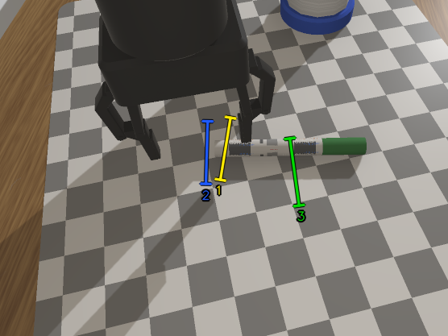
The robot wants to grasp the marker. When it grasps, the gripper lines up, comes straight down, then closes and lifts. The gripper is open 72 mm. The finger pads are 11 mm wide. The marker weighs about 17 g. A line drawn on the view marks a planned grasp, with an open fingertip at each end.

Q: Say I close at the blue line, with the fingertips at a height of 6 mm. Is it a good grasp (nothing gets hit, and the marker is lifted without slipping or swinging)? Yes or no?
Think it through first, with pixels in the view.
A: Open fingertips: [207, 121] and [205, 183]
Way in: clear.
Between the pads: nothing. They close 2 mm to the side of it.
Answer: No
